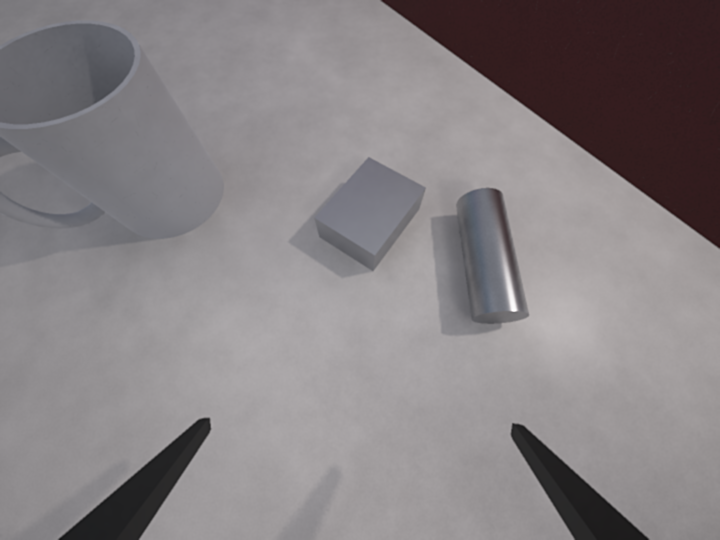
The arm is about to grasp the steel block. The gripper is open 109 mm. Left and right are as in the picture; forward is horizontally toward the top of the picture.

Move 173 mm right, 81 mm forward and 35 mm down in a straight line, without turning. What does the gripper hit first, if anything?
Nothing
